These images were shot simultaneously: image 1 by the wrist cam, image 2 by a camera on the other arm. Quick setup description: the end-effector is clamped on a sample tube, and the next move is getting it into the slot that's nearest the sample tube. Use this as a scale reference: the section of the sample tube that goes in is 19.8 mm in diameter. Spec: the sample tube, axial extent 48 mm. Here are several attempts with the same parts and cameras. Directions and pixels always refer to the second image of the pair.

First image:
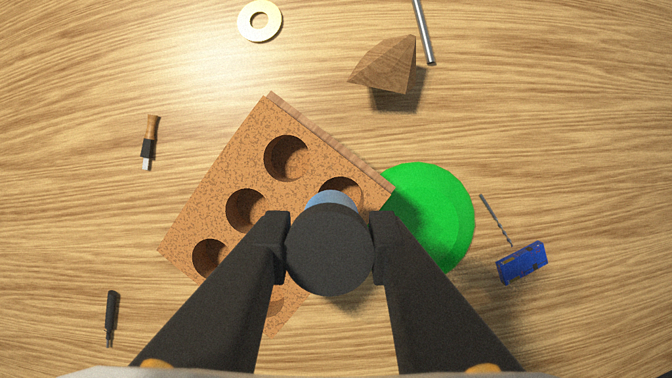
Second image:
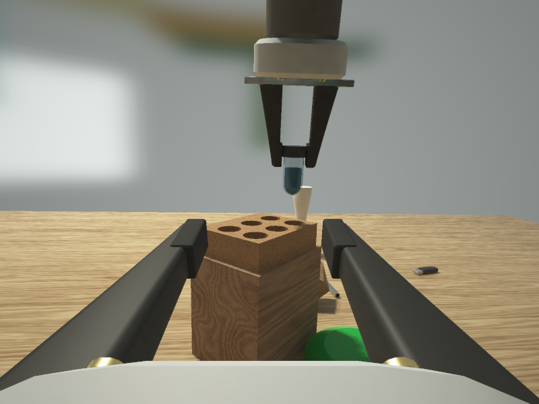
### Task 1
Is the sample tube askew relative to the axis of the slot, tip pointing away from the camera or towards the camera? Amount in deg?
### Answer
4.4° away

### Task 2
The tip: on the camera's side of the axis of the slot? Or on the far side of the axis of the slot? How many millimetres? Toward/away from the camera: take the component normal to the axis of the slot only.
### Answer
0.4 mm to the camera's side

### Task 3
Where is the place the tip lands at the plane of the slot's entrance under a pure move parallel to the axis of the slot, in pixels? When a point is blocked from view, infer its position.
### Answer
(291, 222)

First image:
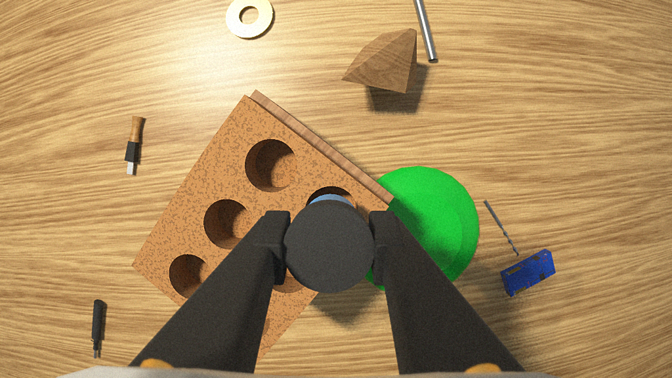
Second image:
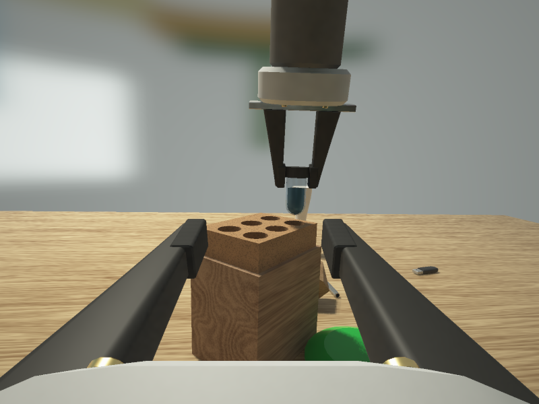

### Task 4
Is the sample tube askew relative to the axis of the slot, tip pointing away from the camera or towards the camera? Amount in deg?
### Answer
0.0°

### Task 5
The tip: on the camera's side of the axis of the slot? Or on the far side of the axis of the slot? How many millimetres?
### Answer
0.0 mm

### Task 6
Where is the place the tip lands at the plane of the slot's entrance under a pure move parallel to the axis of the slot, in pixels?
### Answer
(294, 222)

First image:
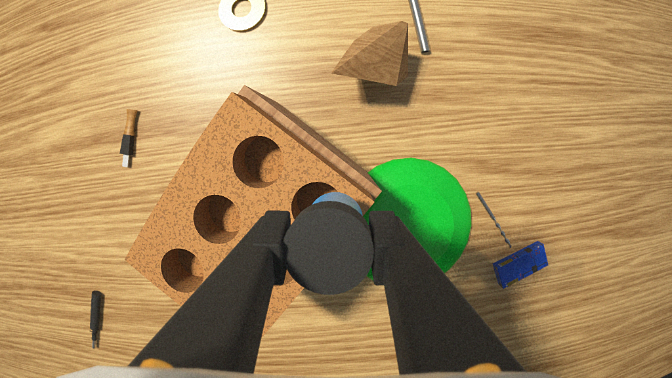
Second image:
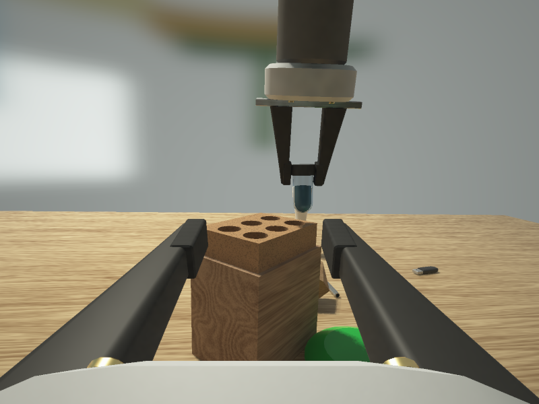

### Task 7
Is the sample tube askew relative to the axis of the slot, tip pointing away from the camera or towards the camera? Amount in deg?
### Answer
0.4° away

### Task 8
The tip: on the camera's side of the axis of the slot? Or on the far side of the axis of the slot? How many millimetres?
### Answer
0.9 mm to the far side

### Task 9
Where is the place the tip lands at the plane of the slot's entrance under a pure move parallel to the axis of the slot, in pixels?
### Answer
(302, 223)

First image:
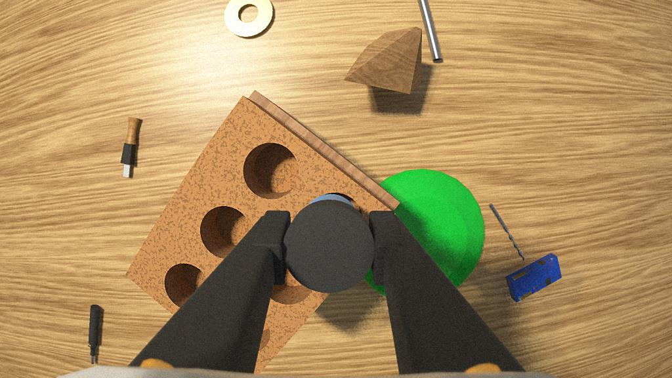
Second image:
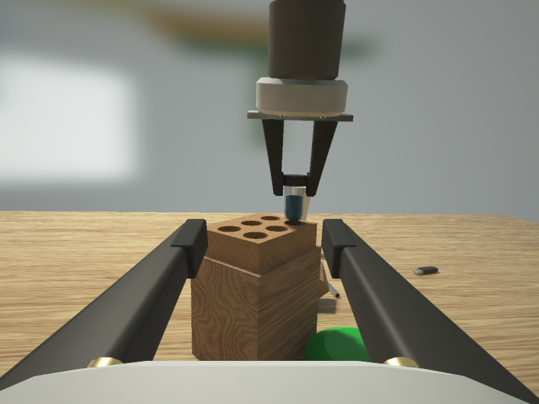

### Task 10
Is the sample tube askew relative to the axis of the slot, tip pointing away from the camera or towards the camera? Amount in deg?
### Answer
0.0°

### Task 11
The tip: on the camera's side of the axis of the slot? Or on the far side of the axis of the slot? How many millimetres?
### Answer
1.5 mm to the far side

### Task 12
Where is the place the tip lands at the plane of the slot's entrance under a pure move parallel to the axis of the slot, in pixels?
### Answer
(293, 222)

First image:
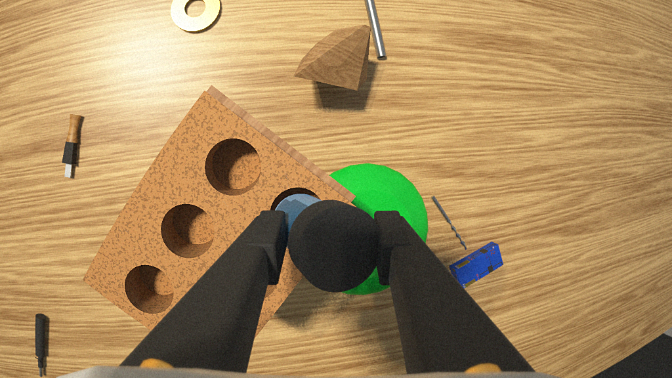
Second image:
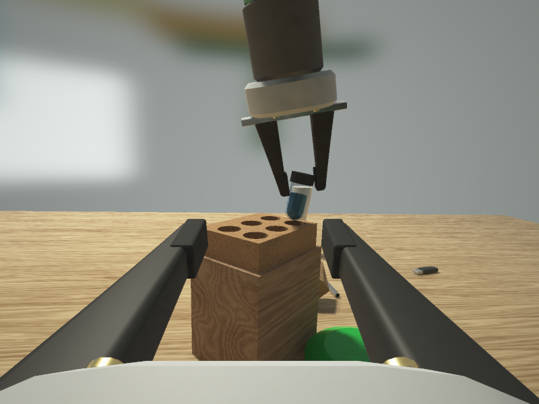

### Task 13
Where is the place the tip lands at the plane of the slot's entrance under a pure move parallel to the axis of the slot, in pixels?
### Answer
(292, 222)
